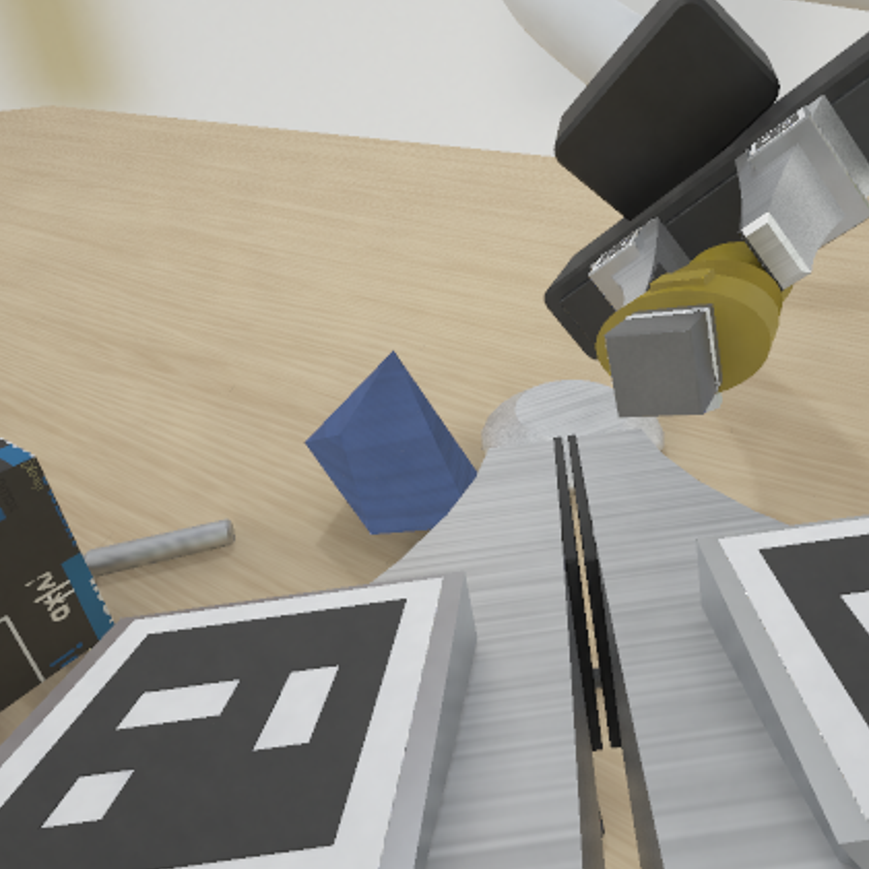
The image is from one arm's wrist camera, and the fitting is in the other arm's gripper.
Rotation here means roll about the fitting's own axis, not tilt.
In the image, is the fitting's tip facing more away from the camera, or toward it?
Toward

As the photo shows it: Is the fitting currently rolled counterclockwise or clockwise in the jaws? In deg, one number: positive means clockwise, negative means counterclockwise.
26
